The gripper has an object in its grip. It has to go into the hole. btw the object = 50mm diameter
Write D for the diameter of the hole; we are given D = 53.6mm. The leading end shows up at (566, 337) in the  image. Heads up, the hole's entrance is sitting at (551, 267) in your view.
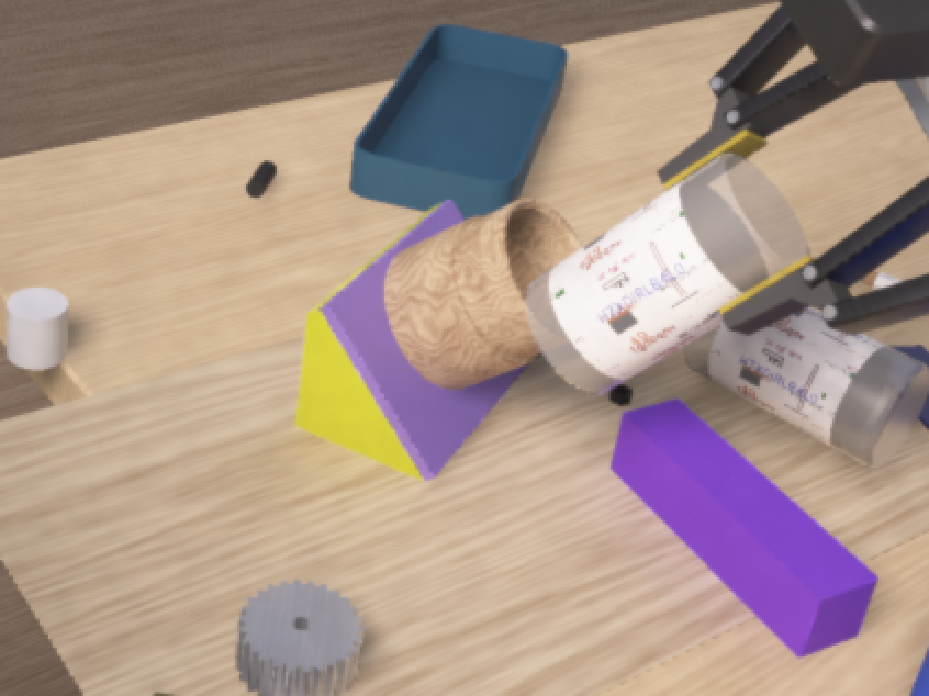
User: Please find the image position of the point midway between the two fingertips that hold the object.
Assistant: (701, 251)
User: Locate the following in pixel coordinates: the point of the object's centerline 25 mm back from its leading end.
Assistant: (616, 306)
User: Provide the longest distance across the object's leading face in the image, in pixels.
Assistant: 121
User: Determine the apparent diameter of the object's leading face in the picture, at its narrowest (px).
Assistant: 55
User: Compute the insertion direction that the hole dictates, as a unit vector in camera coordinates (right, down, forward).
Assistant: [-0.70, 0.37, 0.61]
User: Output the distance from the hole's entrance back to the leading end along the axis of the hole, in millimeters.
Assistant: 10.5
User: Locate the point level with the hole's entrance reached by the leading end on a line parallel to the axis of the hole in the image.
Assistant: (544, 346)
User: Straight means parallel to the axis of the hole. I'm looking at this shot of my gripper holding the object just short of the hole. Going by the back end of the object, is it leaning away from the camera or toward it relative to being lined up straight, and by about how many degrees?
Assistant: Away from the camera, 4°
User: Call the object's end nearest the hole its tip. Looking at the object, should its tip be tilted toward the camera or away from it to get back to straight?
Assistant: away
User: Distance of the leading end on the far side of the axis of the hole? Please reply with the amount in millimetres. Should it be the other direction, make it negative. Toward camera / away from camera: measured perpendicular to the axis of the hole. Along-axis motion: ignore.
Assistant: -28.1
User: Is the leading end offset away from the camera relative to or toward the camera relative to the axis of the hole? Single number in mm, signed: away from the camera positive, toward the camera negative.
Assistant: -28.1
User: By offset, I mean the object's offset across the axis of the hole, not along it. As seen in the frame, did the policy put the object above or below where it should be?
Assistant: Below
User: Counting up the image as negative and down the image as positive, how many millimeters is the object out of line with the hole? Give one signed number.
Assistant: +27.6 mm
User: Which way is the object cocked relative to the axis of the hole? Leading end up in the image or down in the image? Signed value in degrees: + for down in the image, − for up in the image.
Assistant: 9
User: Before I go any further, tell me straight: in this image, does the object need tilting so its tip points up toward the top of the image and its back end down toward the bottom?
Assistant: Yes
